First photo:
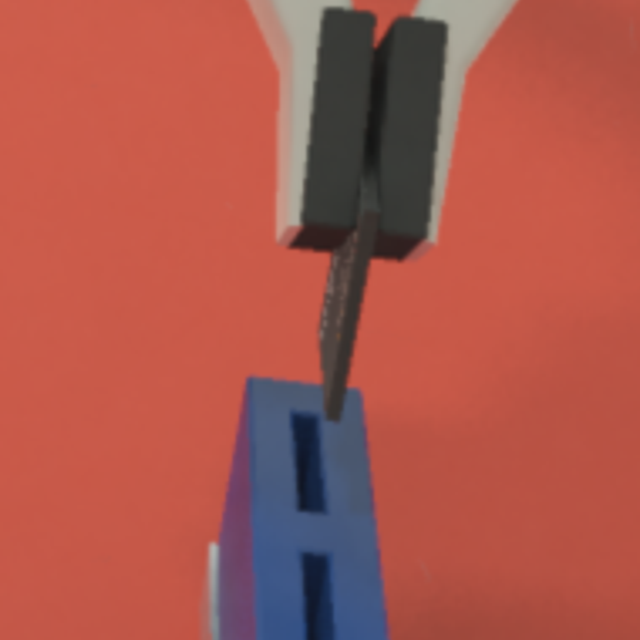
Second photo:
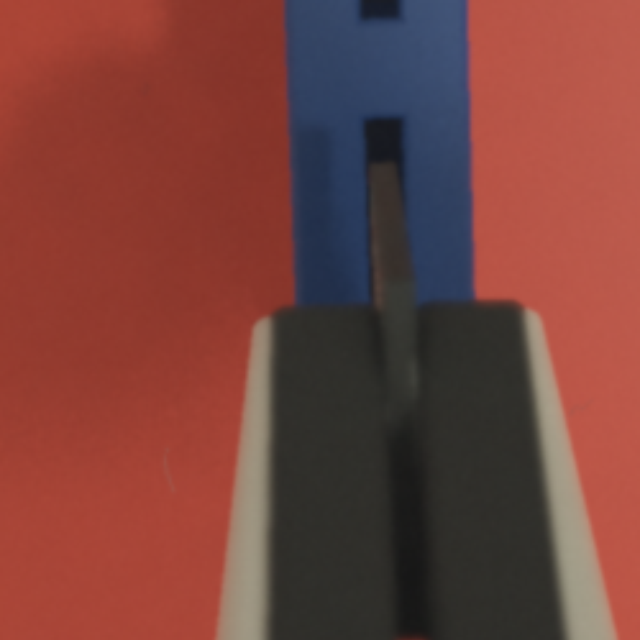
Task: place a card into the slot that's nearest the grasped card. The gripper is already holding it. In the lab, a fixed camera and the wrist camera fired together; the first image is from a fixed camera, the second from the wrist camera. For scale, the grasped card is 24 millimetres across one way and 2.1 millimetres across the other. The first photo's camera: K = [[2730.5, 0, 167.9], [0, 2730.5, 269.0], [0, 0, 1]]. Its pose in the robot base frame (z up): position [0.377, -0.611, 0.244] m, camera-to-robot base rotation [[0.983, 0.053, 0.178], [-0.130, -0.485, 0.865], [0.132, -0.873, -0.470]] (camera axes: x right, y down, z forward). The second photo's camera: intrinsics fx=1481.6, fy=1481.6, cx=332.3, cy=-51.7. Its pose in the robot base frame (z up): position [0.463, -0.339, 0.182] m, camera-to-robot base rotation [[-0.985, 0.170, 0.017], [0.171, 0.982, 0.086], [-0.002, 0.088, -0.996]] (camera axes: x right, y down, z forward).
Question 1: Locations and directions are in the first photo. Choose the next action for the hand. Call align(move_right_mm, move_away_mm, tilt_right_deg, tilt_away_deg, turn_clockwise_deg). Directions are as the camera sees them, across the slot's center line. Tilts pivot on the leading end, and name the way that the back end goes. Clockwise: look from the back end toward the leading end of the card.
align(-0.5, -0.2, 0, 0, 0)
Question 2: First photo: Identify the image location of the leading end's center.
[328, 376]
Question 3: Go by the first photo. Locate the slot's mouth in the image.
[308, 460]
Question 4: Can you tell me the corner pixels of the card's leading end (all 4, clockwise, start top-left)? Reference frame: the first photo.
[317, 332], [331, 334], [340, 423], [324, 421]
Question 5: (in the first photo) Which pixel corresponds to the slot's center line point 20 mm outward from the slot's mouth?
[331, 336]
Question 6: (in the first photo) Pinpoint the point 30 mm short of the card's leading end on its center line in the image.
[364, 181]
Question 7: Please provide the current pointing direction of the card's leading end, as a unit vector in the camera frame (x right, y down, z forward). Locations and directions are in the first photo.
[-0.13, 0.87, 0.47]
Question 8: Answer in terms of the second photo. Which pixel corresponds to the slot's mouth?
[387, 252]
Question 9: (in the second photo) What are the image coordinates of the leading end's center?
[386, 301]
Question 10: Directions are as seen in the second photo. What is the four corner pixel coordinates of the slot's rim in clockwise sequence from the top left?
[363, 119], [403, 118], [411, 383], [372, 385]
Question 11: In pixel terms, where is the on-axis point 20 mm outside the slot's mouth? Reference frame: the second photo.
[396, 325]
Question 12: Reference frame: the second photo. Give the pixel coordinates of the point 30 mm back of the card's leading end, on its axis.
[403, 451]
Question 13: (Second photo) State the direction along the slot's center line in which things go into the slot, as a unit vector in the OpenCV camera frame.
[0.00, -0.09, 1.00]
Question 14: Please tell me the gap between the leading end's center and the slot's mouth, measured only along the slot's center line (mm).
13.7 mm
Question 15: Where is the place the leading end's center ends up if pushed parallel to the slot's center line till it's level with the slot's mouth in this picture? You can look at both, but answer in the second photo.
[381, 254]
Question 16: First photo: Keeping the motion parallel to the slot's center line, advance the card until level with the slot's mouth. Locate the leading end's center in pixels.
[312, 460]
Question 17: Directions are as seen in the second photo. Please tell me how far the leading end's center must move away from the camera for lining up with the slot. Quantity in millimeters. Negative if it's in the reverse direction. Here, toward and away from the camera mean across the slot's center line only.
-0.1
